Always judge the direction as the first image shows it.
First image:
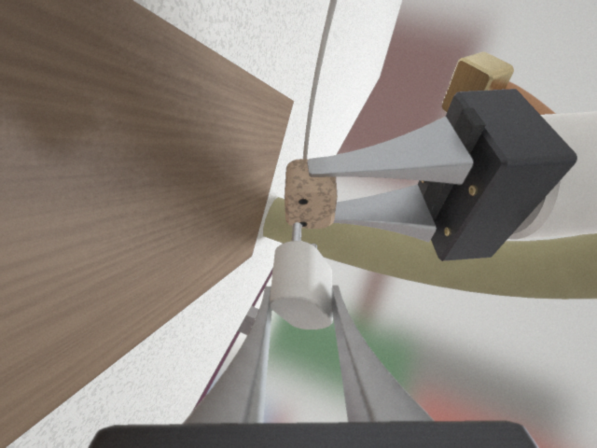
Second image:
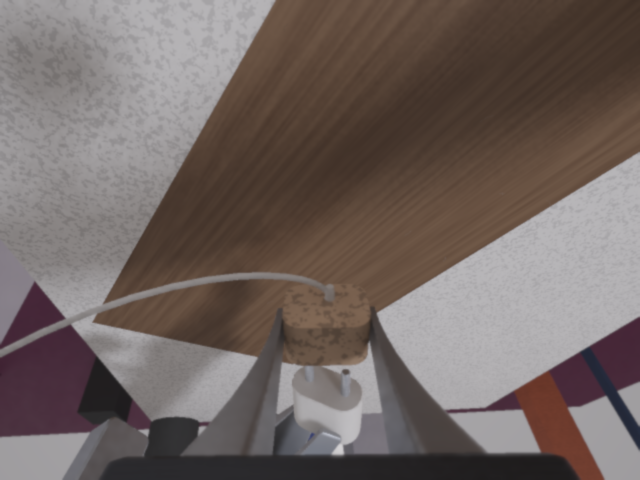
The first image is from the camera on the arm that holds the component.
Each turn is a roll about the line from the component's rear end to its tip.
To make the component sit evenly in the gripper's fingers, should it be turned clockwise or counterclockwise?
Clockwise
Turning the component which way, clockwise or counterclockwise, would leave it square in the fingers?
Clockwise
